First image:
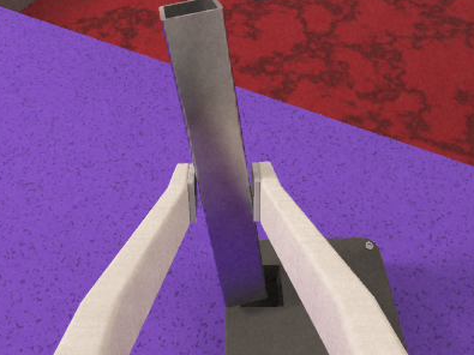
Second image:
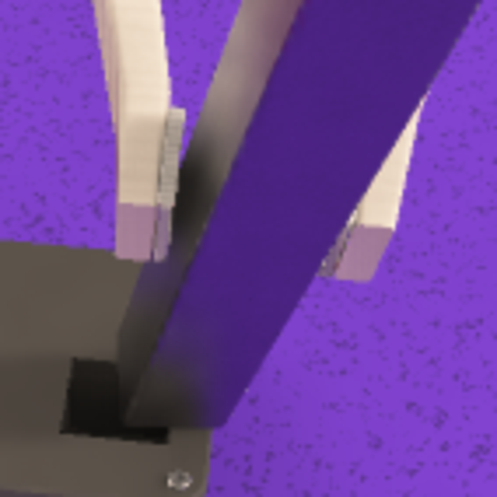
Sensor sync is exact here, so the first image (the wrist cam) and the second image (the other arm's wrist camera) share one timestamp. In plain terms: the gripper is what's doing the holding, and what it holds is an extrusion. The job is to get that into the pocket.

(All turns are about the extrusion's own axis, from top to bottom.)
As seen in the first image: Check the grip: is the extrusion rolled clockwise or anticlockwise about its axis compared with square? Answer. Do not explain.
anticlockwise
